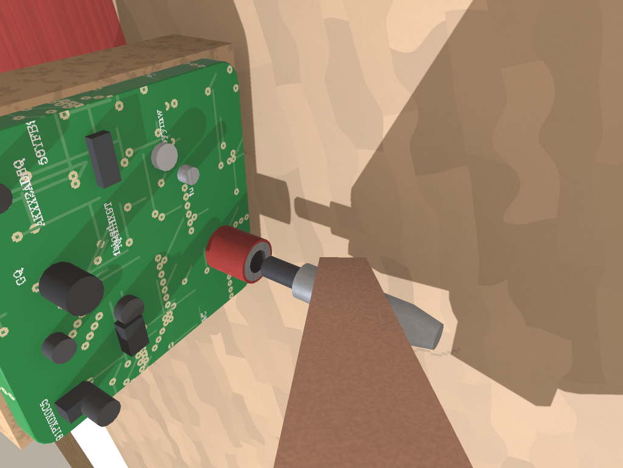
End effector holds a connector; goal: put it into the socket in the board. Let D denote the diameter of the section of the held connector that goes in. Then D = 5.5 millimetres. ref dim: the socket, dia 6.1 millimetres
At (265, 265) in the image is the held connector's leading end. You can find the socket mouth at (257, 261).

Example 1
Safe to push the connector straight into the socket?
Yes. It's lined up and straight, so push it straight in.
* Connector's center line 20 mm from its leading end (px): (335, 294)
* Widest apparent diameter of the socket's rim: 24 px
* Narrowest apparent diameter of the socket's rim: 13 px
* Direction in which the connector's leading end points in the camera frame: [-0.84, -0.30, 0.46]
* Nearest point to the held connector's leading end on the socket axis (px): (265, 264)
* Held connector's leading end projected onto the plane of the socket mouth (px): (257, 262)
